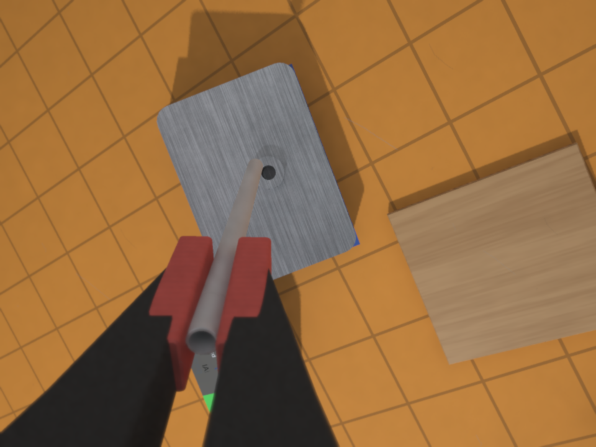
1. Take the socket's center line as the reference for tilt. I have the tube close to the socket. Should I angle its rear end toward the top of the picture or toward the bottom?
Top
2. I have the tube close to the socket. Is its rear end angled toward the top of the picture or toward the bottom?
Bottom
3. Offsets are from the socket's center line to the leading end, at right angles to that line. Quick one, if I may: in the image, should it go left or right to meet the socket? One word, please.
right
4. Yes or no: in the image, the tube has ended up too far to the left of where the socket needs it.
Yes
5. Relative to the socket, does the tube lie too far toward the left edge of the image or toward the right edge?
It lies too far toward the left edge.
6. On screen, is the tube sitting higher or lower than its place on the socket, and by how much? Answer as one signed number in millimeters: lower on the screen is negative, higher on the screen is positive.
+1.9 mm
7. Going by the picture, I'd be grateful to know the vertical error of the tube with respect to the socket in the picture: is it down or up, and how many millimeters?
Up, 1.9 mm
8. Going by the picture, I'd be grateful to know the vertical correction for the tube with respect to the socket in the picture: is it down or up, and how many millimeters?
Down, 1.9 mm
